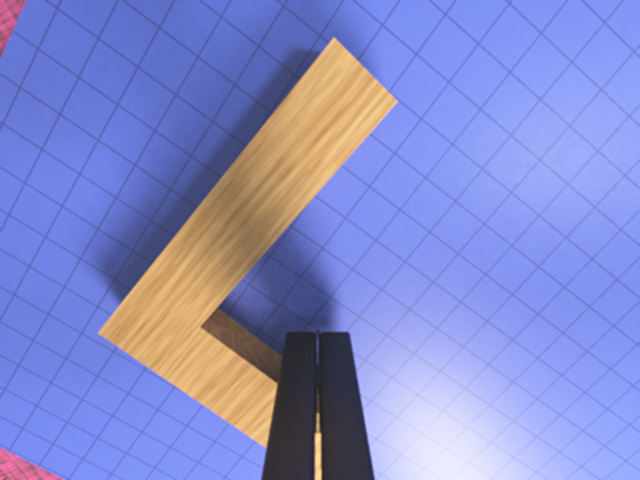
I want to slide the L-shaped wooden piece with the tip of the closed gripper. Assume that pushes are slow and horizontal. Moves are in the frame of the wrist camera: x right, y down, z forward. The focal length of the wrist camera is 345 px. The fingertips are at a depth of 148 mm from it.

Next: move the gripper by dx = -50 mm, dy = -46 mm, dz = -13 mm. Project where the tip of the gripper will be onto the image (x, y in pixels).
(191, 244)

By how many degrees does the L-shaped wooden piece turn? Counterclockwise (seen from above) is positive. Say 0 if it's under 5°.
0

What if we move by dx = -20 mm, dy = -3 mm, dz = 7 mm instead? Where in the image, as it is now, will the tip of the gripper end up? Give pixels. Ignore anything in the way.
(273, 339)
